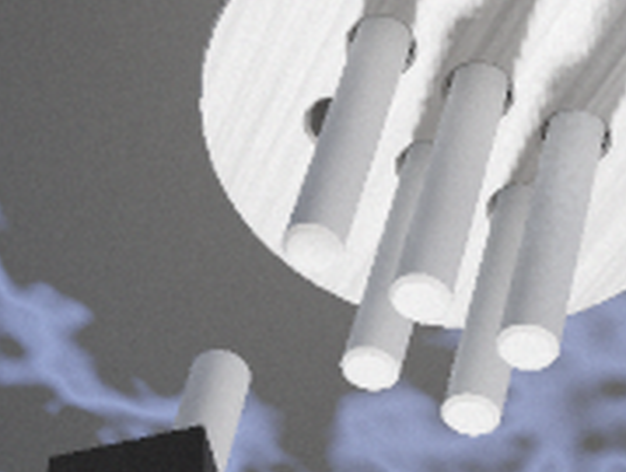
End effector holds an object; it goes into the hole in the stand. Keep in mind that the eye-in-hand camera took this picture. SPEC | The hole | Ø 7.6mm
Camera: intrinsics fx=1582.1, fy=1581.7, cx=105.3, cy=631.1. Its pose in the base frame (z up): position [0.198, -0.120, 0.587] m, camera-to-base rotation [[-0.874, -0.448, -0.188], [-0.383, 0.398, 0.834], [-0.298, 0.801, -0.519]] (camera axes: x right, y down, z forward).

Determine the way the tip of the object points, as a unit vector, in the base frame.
[0.00, 0.17, -0.99]
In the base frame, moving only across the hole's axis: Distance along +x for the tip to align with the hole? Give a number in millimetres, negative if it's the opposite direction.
-2.6
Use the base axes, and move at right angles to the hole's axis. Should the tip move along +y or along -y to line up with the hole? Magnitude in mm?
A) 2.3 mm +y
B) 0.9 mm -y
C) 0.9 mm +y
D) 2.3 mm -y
D
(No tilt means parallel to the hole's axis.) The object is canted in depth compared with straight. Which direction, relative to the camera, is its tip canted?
Away from the camera
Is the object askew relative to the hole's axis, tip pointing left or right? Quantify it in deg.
left, 2 deg
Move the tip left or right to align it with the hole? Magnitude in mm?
right, 3.1 mm
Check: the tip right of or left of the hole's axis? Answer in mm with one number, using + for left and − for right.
3.1
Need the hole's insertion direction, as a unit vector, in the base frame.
[0.00, 0.00, -1.00]
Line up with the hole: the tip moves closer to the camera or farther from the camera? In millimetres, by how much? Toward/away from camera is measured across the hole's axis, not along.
closer, 1.6 mm
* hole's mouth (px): (337, 125)
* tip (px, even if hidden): (221, 370)
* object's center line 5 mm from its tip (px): (213, 398)
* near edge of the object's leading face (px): (227, 352)
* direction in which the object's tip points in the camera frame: [0.23, -0.72, 0.65]
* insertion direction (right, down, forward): [0.30, -0.80, 0.52]
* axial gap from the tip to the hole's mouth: 43.0 mm
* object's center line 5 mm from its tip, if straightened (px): (210, 403)
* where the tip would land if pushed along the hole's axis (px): (310, 127)
